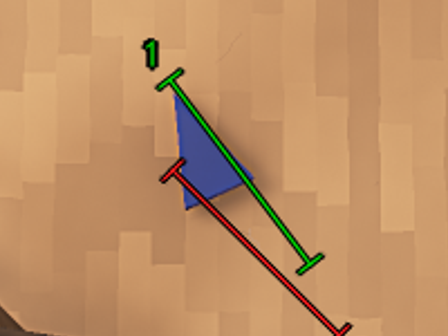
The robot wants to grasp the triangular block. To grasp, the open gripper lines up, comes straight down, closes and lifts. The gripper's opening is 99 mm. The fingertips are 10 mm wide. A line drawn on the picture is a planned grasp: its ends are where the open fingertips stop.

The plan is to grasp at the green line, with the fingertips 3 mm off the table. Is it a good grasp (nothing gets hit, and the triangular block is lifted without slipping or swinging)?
Yes
